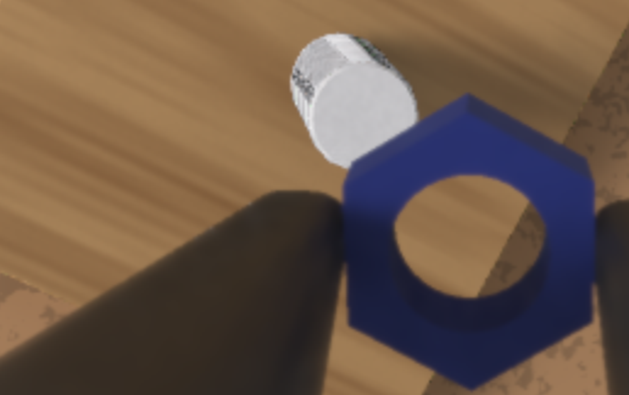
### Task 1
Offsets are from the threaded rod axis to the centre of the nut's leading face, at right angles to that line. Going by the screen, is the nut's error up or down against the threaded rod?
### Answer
The error is down on the screen.

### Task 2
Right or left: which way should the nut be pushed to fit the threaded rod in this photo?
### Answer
It should be pushed to the left.

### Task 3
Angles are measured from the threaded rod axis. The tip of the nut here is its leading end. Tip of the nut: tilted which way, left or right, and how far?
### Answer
11° to the right

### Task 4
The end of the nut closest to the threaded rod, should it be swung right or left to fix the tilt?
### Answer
It should be swung left.

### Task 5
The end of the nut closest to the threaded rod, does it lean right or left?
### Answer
It leans right.
